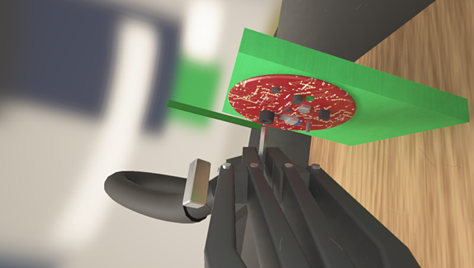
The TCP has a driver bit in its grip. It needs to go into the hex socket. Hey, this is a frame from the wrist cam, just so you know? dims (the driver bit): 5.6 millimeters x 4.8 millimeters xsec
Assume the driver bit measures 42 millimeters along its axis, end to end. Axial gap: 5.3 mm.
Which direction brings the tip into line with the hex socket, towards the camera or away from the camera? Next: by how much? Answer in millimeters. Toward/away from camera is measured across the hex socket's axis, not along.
Hard to tell from this view: probably between 4 mm towards and 7 mm away. A closer look or another angle would help.

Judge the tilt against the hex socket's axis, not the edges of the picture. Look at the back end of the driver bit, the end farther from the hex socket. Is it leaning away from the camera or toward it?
Toward it

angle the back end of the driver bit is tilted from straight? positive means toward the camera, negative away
+8°

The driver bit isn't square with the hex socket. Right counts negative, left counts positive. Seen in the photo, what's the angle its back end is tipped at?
-4°

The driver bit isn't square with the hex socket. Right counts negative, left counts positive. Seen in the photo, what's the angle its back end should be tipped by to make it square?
4°

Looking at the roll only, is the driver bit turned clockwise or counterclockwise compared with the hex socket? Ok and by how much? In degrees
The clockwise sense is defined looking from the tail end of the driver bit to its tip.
Unclear from this view: somewhere between 45° clockwise and 23° counterclockwise. A closer look or another angle would help.

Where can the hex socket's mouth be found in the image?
[265, 121]

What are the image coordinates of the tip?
[264, 127]

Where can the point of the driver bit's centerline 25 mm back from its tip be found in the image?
[261, 156]

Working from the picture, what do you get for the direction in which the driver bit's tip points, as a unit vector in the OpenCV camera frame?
[0.15, -0.91, 0.38]

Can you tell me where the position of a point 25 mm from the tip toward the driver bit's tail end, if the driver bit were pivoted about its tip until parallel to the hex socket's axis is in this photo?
[259, 157]

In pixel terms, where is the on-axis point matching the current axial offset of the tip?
[264, 127]
